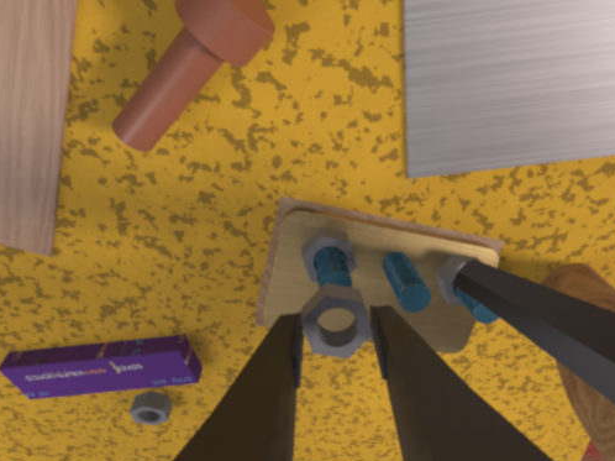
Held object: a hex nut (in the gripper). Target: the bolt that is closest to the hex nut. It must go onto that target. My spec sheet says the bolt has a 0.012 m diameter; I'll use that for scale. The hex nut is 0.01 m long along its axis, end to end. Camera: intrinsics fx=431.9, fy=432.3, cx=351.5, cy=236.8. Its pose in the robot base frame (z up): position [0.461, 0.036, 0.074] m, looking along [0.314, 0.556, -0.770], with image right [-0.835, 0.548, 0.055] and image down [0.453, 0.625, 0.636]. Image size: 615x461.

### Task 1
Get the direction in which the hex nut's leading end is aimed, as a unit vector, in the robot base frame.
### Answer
[0.24, 0.33, -0.91]

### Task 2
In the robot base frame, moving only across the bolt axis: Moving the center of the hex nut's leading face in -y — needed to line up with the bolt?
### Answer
yes

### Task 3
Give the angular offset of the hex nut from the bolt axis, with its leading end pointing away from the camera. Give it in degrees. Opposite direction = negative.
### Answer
6

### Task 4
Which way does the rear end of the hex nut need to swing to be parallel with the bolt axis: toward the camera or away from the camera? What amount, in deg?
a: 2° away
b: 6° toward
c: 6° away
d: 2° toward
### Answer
c

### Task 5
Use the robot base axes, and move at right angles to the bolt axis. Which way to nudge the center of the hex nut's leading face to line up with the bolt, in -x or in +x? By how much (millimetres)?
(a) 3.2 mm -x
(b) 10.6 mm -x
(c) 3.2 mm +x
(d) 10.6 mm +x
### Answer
a

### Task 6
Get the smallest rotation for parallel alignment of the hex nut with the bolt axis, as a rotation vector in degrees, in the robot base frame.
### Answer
[-7, 0, -2]

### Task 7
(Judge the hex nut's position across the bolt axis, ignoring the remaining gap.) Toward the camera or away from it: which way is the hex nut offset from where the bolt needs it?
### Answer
Away

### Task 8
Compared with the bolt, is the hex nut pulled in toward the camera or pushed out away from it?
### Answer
Pushed out

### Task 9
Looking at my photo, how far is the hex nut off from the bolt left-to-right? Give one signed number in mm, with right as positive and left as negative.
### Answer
-1.9 mm

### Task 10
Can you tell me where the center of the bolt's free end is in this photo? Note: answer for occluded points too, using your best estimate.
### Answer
(335, 286)

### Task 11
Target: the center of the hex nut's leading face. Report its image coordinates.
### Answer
(335, 313)

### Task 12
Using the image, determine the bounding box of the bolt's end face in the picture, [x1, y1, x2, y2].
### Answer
[319, 271, 352, 301]

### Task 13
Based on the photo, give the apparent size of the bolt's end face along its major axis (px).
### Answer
34 px

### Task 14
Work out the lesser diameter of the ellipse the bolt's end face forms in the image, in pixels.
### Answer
30 px

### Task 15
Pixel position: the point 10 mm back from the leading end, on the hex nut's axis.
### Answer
(337, 327)

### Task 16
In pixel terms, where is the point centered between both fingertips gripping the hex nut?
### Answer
(336, 322)

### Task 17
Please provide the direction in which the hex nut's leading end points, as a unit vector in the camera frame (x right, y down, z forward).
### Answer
[-0.07, -0.27, 0.96]

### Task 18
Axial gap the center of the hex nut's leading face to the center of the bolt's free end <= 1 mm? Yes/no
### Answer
no

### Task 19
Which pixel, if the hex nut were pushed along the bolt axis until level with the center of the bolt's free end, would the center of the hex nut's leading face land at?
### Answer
(332, 296)

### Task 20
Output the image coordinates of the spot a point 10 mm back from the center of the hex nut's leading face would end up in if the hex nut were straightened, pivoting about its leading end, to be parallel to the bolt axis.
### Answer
(339, 330)

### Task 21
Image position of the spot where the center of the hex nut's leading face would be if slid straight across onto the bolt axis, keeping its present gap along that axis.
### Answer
(339, 301)
